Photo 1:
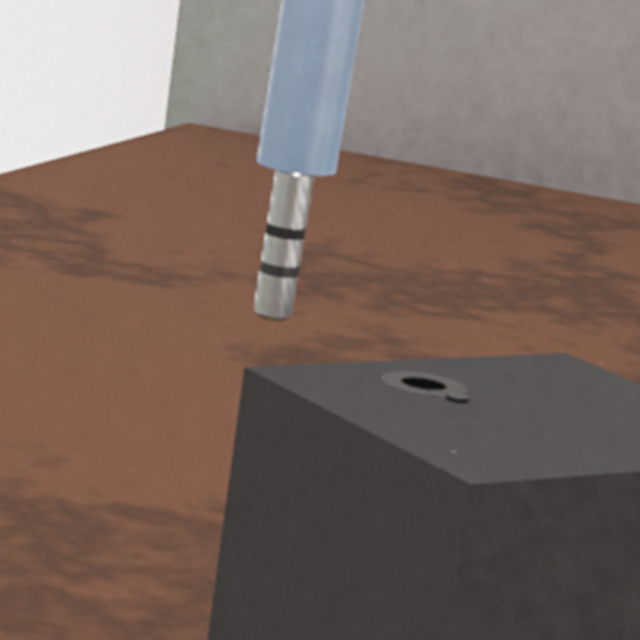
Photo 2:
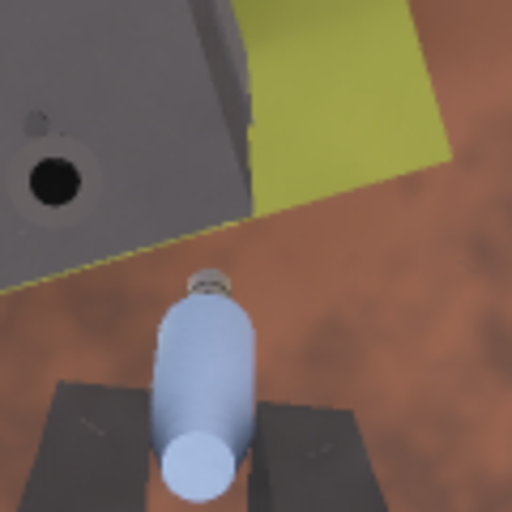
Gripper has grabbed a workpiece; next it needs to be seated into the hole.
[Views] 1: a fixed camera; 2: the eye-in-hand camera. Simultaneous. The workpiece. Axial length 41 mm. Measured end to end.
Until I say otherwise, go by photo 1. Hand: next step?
Shift the workpiece 14.3 mm right and 3.1 mm to the near side. Then guide it straight in.
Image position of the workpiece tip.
(271, 317)
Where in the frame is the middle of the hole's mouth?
(423, 384)
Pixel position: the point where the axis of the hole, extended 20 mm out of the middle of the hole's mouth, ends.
(459, 163)
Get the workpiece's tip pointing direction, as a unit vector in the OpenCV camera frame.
[-0.13, 0.94, 0.30]
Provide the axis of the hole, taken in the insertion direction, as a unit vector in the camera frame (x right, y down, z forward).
[-0.11, 0.95, 0.30]
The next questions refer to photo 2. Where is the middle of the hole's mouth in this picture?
(54, 181)
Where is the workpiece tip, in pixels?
(209, 287)
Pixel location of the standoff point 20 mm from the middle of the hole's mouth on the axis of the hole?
(38, 248)
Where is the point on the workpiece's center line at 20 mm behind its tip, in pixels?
(204, 364)
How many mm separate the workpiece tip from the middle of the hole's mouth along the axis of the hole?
3.4 mm
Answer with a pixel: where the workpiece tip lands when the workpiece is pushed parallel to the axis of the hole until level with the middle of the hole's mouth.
(209, 276)
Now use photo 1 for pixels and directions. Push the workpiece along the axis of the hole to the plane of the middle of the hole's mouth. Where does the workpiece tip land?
(266, 353)
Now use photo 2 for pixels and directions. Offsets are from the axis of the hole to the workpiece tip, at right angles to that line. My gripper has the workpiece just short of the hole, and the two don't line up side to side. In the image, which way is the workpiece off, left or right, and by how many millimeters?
Right, 13.2 mm
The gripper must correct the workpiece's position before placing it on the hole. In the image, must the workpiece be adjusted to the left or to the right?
To the left
